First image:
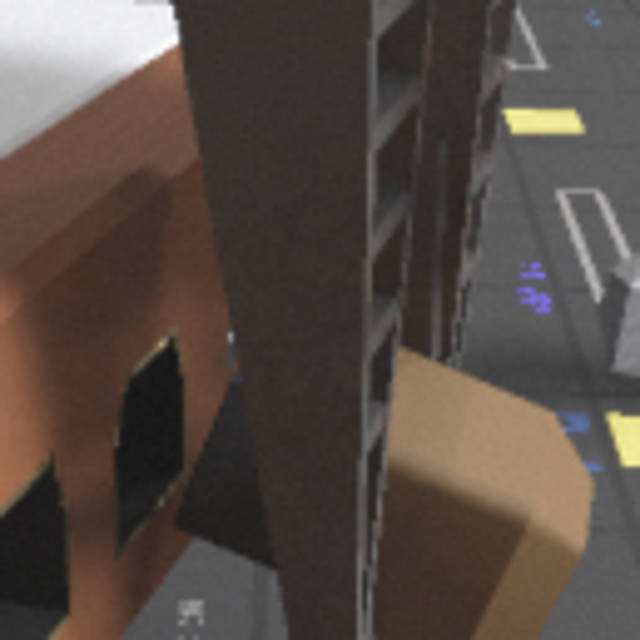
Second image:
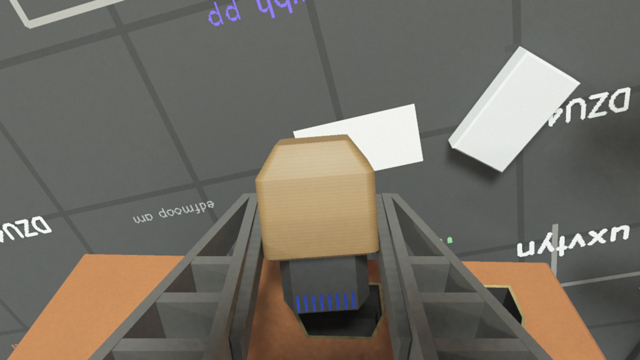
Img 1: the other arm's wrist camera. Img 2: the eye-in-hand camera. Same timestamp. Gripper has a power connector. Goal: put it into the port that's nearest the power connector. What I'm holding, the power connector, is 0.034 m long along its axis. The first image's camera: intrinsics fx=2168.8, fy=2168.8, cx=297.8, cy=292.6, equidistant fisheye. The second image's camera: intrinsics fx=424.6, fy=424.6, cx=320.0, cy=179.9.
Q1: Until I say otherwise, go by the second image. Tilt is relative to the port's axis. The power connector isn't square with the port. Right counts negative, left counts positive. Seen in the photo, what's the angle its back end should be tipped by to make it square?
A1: -6°
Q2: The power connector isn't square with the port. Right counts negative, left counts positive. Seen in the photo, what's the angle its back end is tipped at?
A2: 6°
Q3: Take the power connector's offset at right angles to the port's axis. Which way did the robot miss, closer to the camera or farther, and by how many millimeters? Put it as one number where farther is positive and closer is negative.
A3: -1 mm
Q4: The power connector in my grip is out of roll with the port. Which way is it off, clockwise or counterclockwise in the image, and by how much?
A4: Counterclockwise, by 2°.
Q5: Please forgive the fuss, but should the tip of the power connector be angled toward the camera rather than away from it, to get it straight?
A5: No
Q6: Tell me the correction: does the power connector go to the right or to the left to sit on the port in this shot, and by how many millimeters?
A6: To the right, 3 millimeters
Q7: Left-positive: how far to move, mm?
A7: -3 mm
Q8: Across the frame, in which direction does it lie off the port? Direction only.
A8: left
